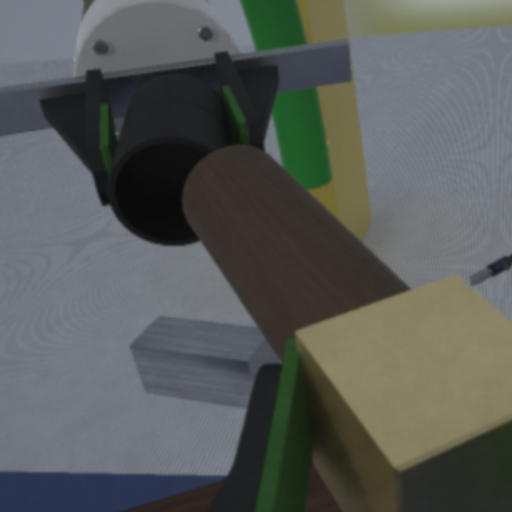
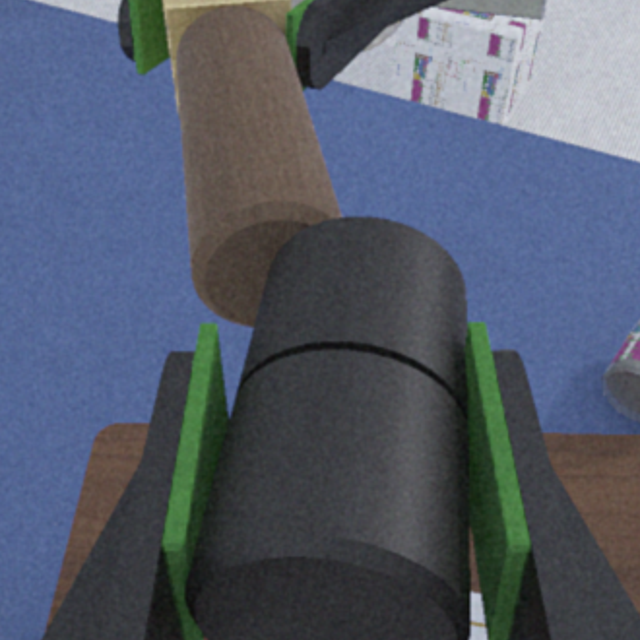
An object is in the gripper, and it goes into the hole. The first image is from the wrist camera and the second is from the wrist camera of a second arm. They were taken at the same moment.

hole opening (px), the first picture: (172, 193)
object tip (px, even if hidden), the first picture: (232, 192)
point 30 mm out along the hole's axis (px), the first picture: (166, 255)
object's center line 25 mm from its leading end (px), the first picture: (269, 236)
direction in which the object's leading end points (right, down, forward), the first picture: [-0.48, -0.43, 0.77]
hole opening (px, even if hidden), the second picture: (365, 294)
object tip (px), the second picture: (274, 276)
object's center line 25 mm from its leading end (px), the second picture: (257, 186)
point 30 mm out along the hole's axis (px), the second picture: (379, 181)
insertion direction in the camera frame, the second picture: [-0.13, 0.61, -0.78]
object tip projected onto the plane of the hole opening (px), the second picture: (271, 289)
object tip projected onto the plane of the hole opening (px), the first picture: (232, 186)
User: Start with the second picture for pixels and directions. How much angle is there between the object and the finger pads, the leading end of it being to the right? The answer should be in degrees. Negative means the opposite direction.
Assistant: +30.2
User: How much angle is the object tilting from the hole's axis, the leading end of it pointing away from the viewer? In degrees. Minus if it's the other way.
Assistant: -3.2
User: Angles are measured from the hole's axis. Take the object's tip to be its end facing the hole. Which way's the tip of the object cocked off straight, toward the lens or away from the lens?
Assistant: Toward
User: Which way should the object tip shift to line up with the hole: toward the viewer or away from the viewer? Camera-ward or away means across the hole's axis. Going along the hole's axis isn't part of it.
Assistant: toward
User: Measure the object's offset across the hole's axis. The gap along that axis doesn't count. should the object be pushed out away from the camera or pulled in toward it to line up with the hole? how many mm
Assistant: pulled in toward the camera, 2.6 mm
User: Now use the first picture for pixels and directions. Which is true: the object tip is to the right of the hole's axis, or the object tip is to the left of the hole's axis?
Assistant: right
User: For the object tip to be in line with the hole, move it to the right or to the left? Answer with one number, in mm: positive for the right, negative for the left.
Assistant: -14.0
